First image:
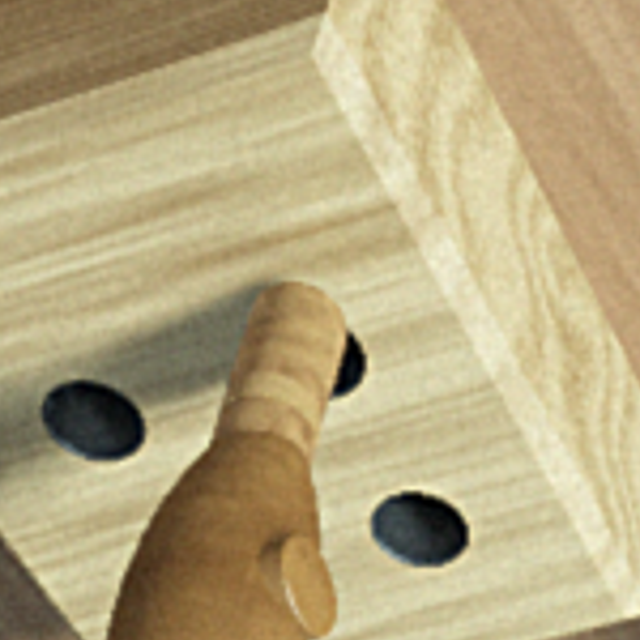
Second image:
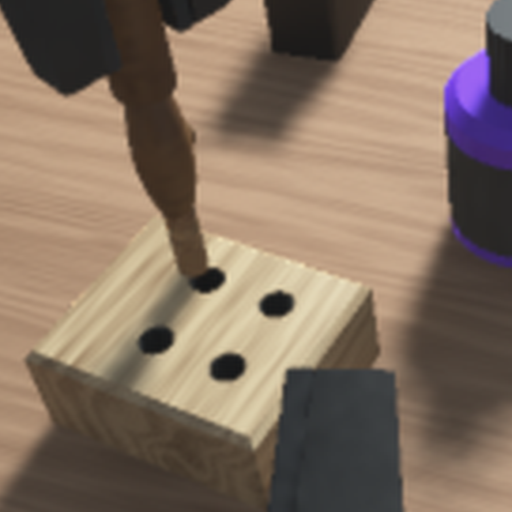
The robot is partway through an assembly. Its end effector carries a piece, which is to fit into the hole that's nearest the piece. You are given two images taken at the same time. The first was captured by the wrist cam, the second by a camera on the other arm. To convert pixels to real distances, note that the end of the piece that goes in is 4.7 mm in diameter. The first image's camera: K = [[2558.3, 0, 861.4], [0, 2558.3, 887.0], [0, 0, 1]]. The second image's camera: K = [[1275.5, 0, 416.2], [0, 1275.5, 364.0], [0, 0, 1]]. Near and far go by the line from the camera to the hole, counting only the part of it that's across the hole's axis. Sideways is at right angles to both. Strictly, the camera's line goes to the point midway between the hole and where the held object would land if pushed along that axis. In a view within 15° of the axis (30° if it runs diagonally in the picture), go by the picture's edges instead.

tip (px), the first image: [299, 319]
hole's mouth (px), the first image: [313, 357]
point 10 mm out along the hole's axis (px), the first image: [278, 483]
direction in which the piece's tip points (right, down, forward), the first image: [0.03, -0.74, 0.67]
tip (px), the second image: [193, 265]
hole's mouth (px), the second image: [207, 279]
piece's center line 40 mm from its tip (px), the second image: [130, 34]
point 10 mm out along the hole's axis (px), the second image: [194, 229]
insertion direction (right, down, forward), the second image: [0.06, 0.65, 0.76]
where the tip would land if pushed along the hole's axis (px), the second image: [195, 270]
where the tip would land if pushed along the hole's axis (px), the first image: [303, 309]
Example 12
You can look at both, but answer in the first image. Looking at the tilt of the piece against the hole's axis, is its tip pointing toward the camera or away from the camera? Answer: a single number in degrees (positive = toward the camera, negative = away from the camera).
0
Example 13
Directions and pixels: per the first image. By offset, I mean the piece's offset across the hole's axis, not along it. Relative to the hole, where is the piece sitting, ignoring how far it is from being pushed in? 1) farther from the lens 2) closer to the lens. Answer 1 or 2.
2
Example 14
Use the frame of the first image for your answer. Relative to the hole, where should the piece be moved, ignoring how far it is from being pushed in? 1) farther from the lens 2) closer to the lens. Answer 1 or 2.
1
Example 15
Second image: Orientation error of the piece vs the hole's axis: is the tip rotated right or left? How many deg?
0°
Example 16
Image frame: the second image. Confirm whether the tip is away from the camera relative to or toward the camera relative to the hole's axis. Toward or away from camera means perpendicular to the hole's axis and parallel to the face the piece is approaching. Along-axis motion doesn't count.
away
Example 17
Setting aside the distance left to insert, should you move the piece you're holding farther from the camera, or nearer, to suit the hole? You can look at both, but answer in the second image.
Nearer
